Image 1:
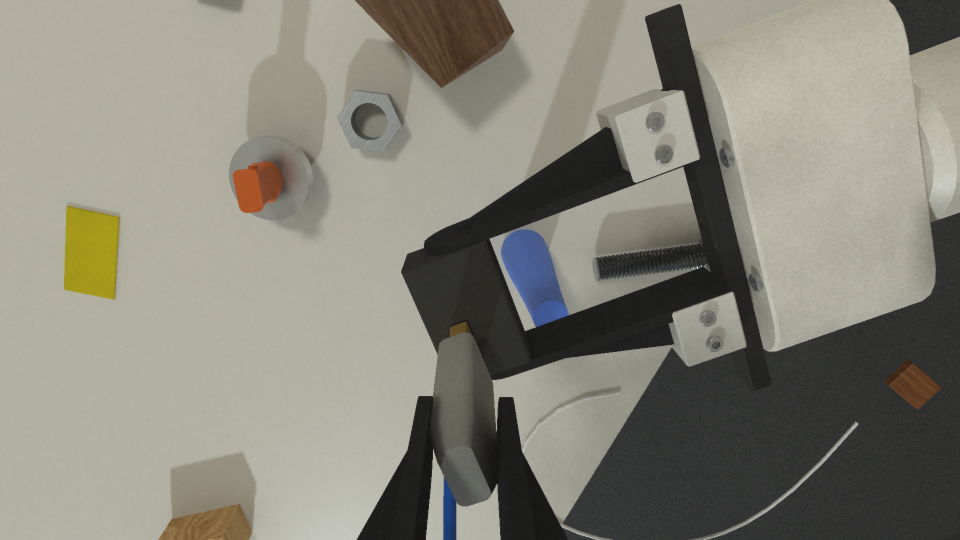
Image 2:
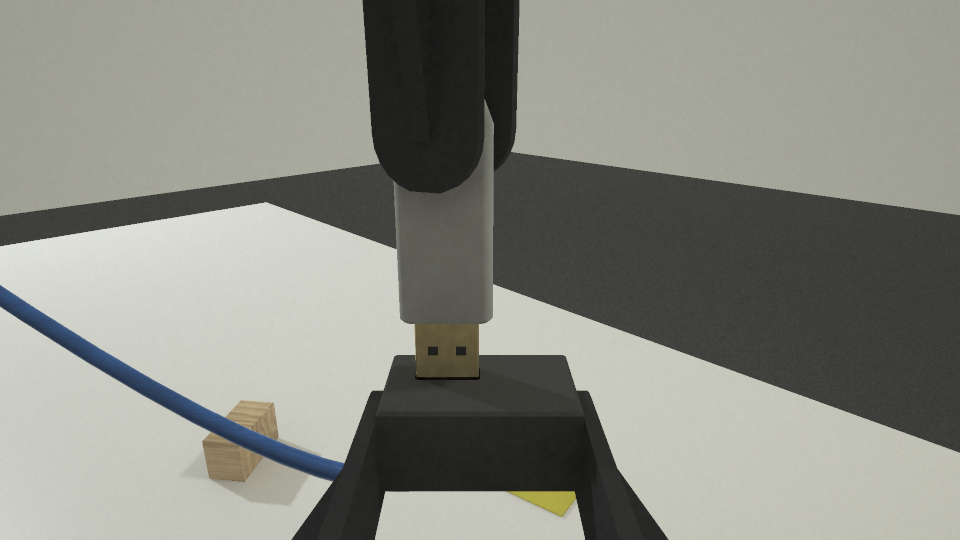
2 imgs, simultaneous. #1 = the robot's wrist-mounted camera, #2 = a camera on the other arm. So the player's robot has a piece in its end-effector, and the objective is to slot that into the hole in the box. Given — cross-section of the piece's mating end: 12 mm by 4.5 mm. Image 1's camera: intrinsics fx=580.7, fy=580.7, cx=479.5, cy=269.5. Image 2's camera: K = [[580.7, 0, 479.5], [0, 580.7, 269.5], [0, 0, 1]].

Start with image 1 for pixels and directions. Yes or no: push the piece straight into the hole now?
Yes. It's lined up and straight, so push it straight in.
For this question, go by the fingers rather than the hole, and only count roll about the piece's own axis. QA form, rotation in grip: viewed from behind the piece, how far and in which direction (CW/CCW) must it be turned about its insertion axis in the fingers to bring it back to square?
22° CW
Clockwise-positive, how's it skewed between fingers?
-22°
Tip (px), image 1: [466, 342]
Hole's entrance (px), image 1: [467, 342]
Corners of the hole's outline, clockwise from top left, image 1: [449, 325], [467, 319], [484, 359], [466, 365]
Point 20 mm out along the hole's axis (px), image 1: [466, 381]
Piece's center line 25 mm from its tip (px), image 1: [465, 392]
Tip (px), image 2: [448, 372]
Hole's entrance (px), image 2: [447, 373]
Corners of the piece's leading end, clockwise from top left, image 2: [418, 367], [479, 367], [479, 378], [416, 378]
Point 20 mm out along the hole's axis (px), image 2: [446, 276]
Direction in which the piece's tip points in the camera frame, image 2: [0.00, 0.95, 0.31]
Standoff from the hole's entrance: 0.0 cm
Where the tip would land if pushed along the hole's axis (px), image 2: [448, 373]
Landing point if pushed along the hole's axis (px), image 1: [466, 342]
